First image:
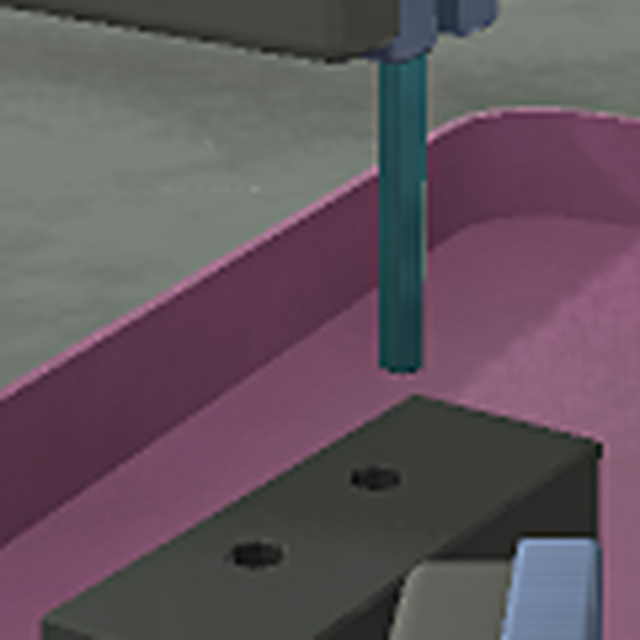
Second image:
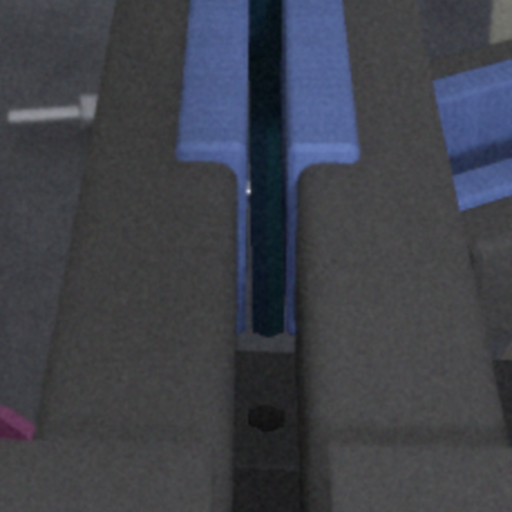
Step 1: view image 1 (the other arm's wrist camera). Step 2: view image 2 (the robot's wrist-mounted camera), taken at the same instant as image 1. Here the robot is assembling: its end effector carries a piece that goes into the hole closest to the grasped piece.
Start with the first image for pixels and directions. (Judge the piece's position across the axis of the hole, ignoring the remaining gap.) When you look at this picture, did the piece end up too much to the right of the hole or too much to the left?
right
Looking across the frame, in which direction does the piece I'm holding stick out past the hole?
To the right.
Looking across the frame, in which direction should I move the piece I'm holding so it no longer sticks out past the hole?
To the left.
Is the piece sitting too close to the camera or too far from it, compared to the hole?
Too close
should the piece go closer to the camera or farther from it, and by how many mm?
farther from the camera, 1 mm
